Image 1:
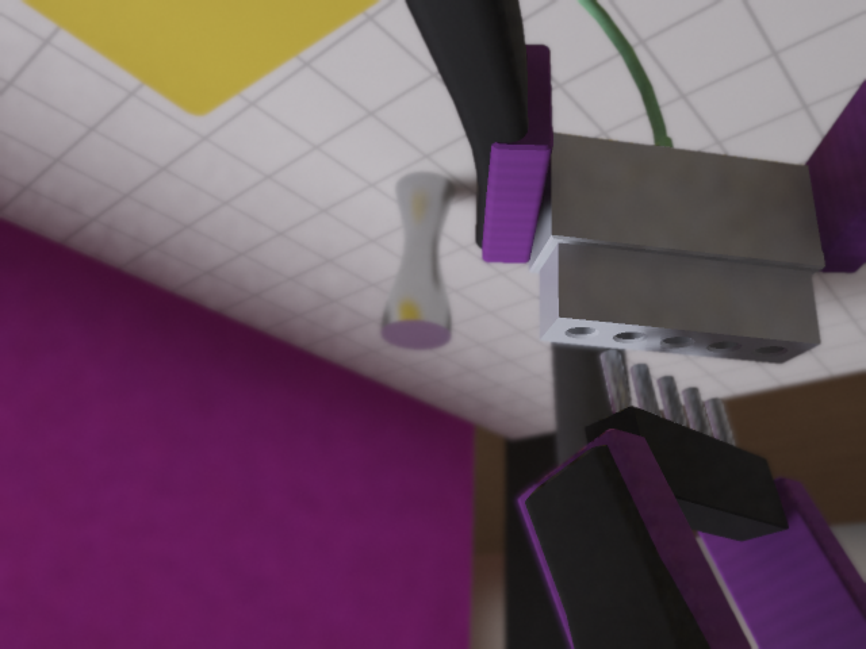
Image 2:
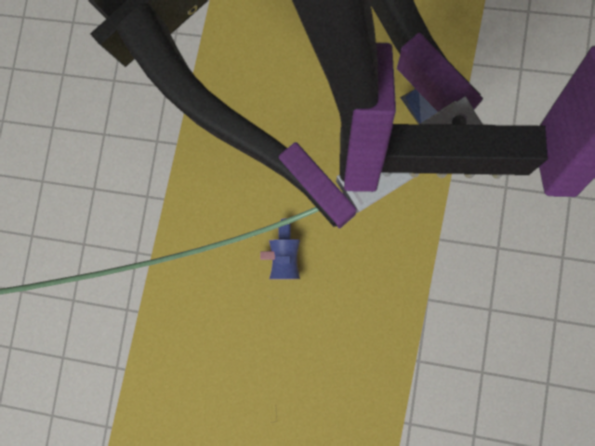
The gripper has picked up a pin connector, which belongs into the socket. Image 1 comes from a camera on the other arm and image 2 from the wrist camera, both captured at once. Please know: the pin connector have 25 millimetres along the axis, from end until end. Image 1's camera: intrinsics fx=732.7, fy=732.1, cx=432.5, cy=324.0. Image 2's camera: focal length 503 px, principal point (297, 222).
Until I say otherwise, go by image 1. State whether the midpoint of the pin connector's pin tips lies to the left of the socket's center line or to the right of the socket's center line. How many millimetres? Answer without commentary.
2.3 mm left
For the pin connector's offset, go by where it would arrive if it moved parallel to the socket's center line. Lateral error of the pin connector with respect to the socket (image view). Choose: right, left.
Left
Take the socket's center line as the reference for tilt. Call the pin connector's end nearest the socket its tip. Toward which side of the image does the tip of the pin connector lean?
Left
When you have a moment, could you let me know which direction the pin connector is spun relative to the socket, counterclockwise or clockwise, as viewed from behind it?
Clockwise
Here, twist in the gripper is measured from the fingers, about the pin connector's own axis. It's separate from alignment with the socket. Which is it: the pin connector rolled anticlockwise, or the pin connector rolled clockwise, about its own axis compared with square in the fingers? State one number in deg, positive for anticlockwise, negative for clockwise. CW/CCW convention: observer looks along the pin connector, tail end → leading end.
0
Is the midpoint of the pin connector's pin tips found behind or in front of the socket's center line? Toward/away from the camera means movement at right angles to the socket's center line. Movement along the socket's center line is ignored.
behind
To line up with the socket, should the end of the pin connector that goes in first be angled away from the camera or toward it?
toward
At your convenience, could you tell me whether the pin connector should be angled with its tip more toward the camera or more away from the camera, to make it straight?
Toward
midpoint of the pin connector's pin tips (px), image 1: (665, 379)
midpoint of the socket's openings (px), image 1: (677, 342)
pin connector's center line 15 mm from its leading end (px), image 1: (687, 461)
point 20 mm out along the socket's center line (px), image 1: (685, 465)
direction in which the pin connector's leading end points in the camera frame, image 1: [-0.07, -0.85, 0.51]
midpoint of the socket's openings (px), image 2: (414, 150)
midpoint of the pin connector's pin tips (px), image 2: (441, 172)
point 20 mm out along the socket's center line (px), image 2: (427, 138)
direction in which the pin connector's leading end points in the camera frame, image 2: [0.07, 0.23, 0.97]
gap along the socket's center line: 3.1 mm
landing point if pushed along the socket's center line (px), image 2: (439, 173)
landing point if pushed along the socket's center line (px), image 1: (664, 362)
